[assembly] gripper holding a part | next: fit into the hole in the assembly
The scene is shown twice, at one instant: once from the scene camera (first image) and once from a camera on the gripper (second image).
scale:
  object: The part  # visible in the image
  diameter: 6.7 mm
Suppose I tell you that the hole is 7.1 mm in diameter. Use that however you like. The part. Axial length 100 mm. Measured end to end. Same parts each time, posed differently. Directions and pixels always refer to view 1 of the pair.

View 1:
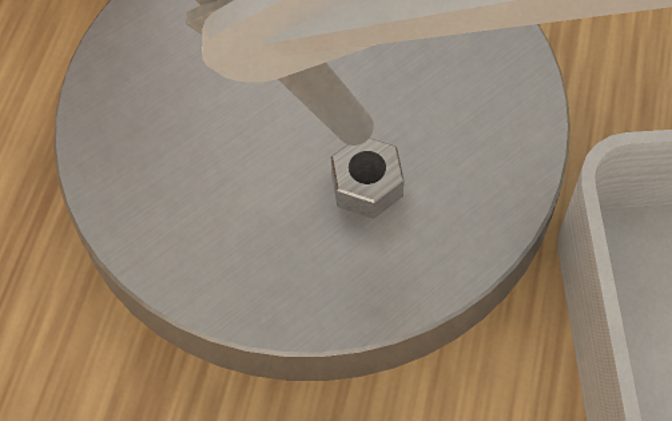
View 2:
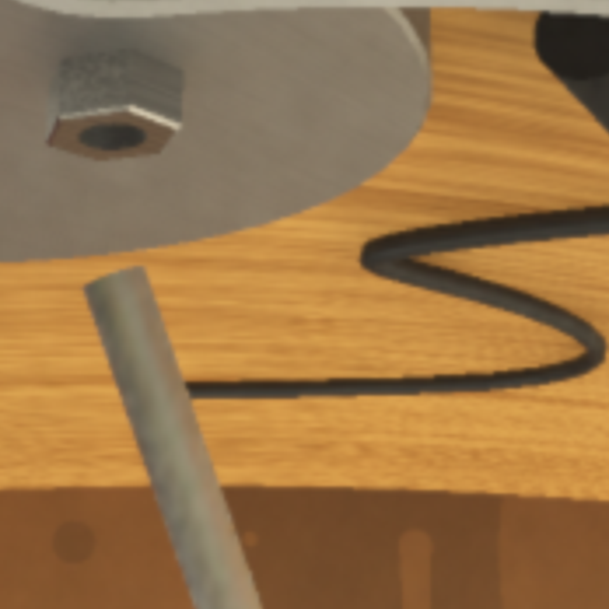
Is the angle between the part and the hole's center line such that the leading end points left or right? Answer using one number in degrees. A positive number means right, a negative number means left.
11
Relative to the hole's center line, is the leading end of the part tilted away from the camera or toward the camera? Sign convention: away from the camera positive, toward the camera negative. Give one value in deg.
18
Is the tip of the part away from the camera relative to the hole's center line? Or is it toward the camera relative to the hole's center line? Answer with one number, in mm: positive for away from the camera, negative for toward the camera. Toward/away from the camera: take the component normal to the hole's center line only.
-0.1
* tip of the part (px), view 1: (354, 126)
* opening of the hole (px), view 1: (367, 167)

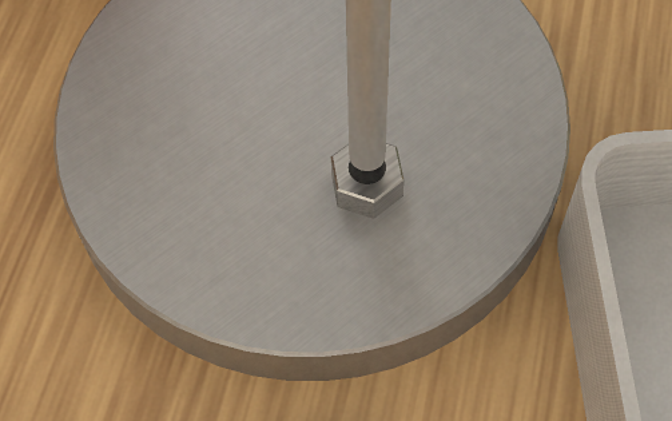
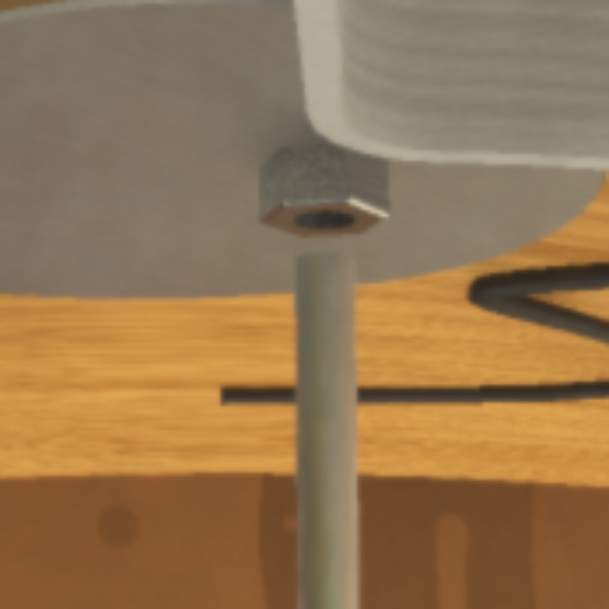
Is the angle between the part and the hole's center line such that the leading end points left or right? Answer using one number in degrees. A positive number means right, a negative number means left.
0
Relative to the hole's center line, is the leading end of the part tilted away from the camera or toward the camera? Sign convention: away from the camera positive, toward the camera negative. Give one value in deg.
0
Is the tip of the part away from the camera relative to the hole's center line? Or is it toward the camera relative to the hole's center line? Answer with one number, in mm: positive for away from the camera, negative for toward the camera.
0.0
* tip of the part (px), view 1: (367, 154)
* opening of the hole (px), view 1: (367, 167)
